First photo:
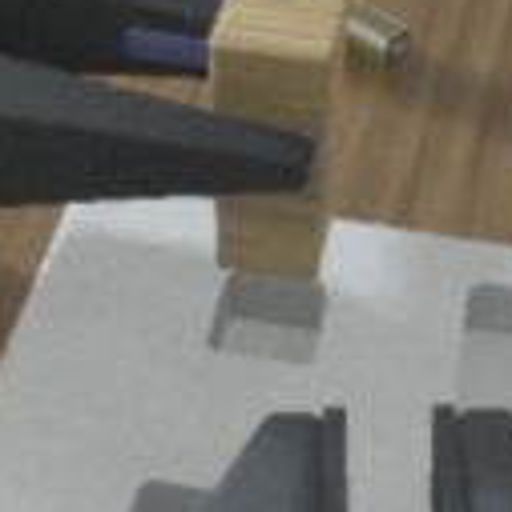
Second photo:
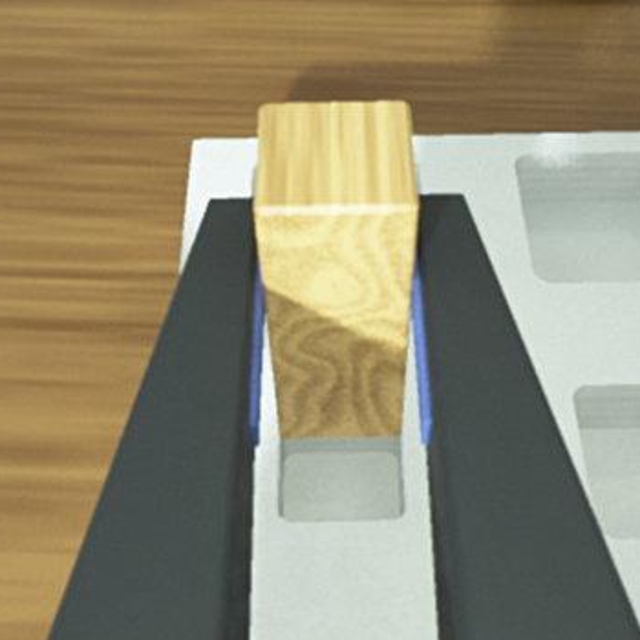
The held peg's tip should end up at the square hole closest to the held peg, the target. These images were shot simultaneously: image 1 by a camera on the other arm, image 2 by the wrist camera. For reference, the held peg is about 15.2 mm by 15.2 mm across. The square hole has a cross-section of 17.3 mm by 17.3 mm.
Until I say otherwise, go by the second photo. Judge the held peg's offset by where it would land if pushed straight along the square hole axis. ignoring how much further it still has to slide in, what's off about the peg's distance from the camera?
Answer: it's too far

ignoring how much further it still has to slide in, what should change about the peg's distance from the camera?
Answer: make it closer
